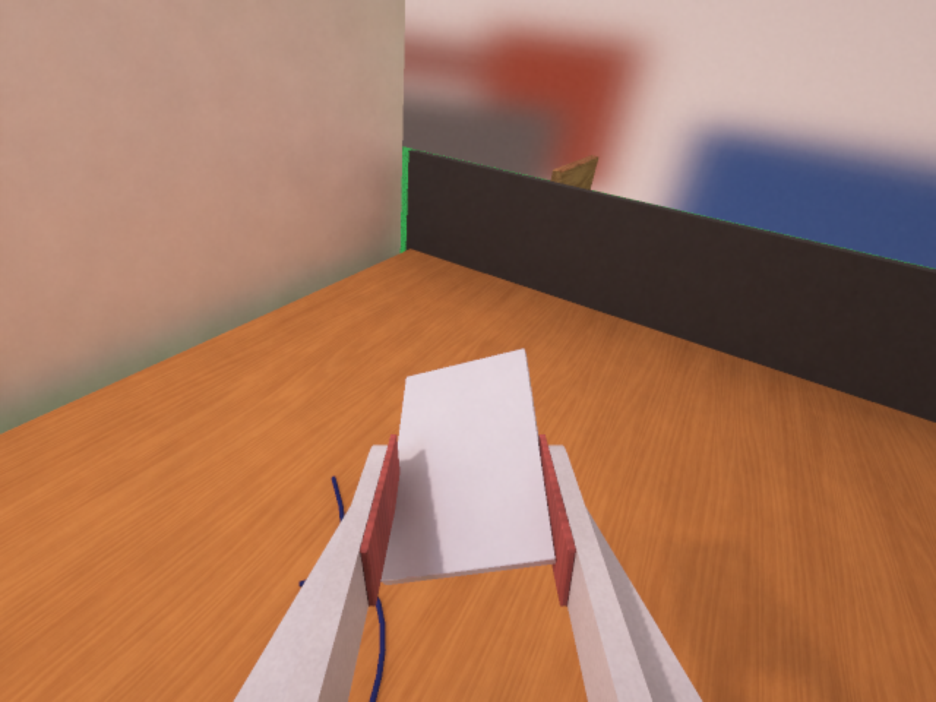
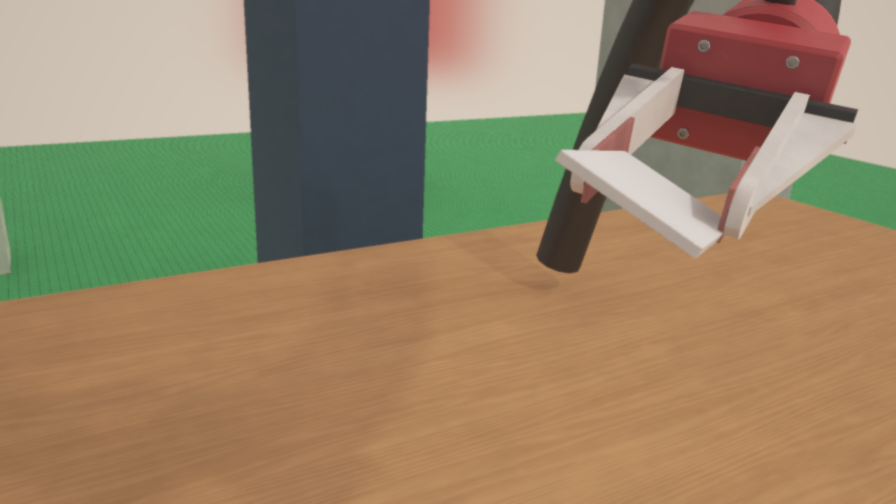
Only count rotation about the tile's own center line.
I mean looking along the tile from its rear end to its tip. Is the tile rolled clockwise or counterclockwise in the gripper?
counterclockwise

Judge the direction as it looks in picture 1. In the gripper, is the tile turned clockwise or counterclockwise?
counterclockwise

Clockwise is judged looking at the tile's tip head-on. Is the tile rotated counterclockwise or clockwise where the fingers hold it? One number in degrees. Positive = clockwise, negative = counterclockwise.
18.8
